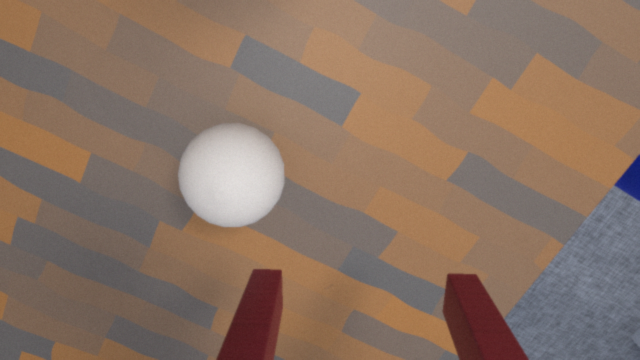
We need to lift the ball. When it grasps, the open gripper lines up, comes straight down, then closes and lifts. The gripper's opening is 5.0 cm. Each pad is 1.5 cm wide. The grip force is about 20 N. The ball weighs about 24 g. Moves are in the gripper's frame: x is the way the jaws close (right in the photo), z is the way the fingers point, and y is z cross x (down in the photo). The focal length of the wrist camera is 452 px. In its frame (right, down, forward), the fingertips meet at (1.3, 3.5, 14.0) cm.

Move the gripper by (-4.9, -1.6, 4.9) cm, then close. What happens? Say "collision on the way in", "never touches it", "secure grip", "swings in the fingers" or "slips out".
secure grip

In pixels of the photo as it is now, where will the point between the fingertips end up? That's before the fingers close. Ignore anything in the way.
(235, 182)

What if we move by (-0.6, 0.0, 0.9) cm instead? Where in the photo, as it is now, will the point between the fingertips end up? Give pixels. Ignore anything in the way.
(344, 275)

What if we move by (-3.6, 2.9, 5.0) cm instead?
(272, 278)
